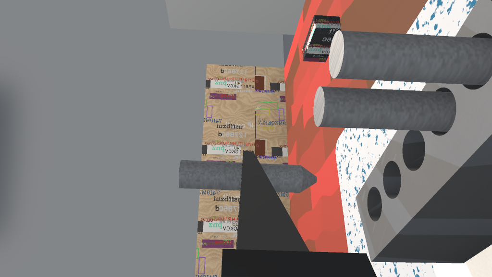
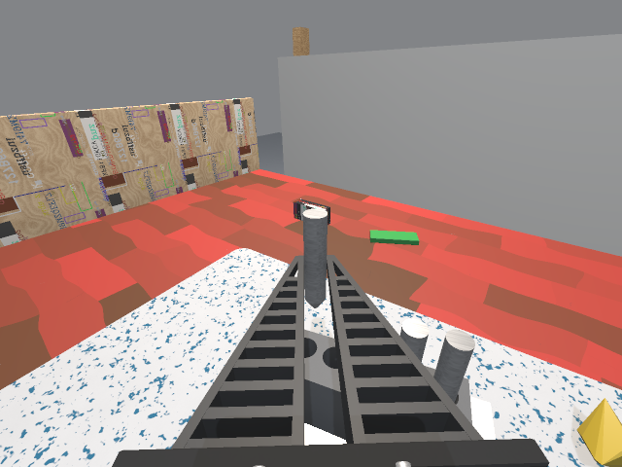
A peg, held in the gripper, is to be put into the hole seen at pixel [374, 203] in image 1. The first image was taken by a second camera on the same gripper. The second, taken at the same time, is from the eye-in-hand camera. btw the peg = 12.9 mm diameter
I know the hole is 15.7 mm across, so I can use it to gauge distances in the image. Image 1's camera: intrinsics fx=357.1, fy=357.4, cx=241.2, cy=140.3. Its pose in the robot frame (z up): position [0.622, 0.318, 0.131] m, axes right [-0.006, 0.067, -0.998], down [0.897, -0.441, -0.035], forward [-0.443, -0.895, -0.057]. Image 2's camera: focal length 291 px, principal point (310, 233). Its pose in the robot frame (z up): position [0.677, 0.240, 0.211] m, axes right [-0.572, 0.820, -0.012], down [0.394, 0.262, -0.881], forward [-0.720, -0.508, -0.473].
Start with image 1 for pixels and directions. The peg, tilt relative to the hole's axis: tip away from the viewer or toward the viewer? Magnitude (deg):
0°
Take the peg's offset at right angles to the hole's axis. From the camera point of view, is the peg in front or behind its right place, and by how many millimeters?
Behind, 2.5 mm
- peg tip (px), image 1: (316, 179)
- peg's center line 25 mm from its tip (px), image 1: (262, 177)
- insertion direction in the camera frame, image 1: [1.00, 0.03, 0.06]
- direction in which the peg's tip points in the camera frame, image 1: [1.00, 0.05, 0.05]
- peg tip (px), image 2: (315, 306)
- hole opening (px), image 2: (304, 347)
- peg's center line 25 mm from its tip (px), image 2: (315, 273)
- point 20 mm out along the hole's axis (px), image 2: (304, 324)
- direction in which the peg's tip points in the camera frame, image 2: [0.01, 0.89, 0.46]
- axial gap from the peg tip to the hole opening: 0.0264 m
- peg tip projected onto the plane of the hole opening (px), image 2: (315, 337)
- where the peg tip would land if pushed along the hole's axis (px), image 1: (371, 181)
